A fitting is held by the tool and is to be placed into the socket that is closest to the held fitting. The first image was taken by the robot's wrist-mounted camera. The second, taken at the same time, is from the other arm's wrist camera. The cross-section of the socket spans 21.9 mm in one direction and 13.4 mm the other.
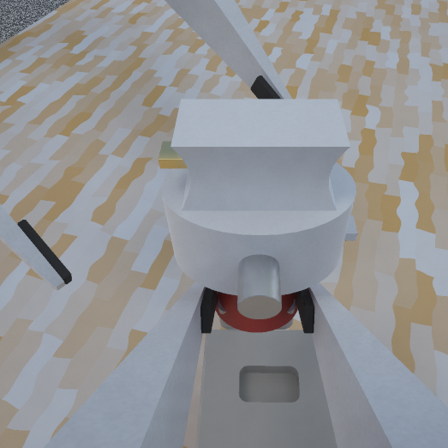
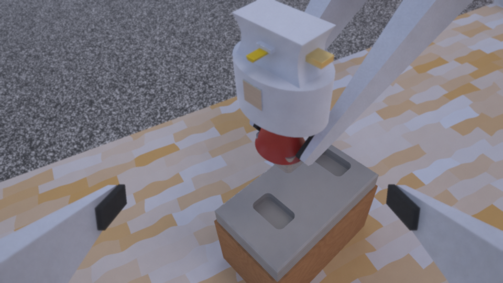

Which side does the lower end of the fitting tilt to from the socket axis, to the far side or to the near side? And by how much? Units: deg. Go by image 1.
0°

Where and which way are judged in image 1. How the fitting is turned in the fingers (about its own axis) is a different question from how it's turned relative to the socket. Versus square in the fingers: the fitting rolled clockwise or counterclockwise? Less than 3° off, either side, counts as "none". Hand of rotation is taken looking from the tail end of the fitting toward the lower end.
none
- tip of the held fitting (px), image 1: (256, 312)
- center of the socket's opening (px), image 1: (269, 383)
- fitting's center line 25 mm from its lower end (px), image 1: (257, 255)
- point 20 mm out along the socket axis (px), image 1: (271, 358)
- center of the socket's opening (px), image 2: (273, 210)
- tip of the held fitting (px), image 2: (280, 155)
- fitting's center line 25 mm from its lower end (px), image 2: (281, 110)
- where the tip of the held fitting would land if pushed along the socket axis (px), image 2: (280, 216)
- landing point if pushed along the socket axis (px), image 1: (254, 383)

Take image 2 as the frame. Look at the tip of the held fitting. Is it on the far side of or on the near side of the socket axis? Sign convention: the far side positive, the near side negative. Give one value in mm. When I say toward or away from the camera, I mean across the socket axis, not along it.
-3.8

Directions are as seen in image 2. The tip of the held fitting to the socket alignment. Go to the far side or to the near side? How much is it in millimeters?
far side, 3.8 mm
